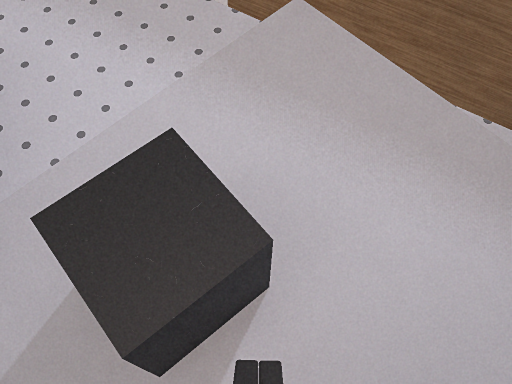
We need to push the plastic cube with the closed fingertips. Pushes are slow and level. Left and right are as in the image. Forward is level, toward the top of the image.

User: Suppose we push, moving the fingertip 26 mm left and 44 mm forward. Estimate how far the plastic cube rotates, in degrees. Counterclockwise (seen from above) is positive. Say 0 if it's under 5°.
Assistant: 9

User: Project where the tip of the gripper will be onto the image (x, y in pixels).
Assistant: [194, 266]

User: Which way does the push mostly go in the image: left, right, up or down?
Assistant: up

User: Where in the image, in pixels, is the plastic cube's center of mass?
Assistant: [165, 257]

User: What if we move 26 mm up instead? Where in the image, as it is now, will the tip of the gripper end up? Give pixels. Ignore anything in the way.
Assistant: [258, 371]

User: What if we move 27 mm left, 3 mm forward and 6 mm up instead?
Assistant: [184, 369]

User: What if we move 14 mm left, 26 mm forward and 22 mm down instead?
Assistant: [227, 320]

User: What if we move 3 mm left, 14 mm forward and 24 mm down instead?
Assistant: [250, 349]
